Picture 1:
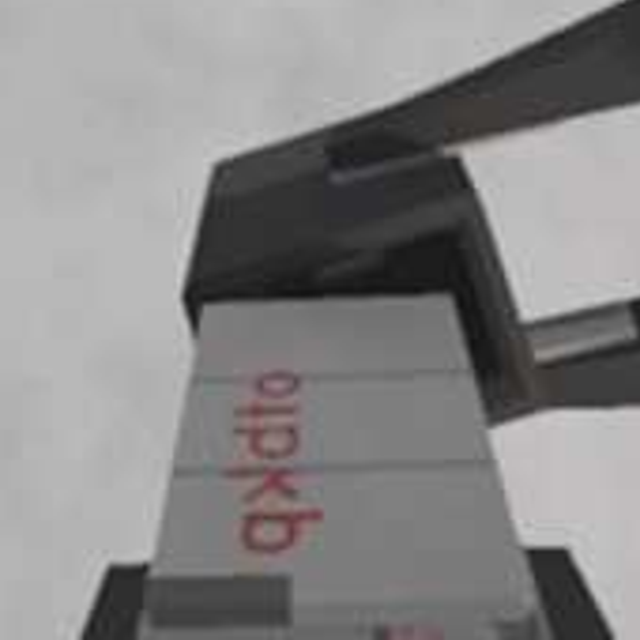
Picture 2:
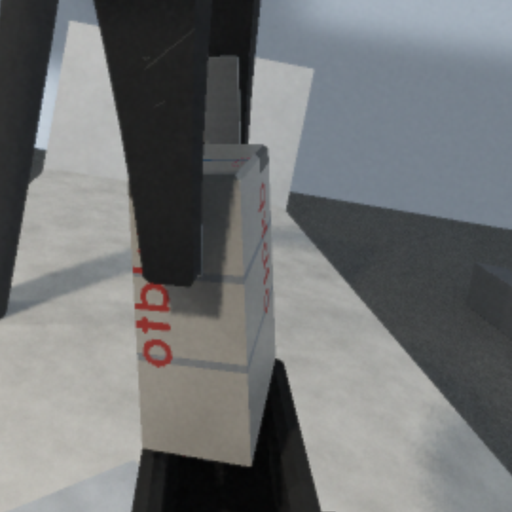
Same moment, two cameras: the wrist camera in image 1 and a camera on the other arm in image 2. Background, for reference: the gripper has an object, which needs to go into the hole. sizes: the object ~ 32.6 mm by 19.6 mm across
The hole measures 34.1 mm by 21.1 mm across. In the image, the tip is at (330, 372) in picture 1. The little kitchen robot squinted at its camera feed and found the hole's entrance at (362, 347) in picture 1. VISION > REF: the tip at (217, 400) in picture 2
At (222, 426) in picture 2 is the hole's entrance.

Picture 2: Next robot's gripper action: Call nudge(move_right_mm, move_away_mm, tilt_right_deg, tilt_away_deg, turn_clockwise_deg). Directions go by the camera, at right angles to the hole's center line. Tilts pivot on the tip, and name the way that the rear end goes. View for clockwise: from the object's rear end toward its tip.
nudge(0.7, -4.7, 0, -1, -15)
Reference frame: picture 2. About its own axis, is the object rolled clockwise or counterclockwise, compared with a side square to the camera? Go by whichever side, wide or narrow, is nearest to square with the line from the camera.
clockwise
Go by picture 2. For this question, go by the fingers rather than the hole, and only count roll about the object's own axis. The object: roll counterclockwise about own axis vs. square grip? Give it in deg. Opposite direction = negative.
0
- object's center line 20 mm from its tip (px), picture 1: (335, 478)
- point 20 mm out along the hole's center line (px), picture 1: (373, 446)
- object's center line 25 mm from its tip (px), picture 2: (212, 280)
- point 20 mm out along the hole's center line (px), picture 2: (218, 327)
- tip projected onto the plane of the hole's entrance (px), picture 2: (218, 409)
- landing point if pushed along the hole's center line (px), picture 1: (330, 363)
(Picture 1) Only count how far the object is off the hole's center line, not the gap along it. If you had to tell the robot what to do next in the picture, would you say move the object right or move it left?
I'd say move it right.
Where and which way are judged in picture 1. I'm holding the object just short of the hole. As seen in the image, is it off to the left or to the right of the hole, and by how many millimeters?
To the left, 4 mm
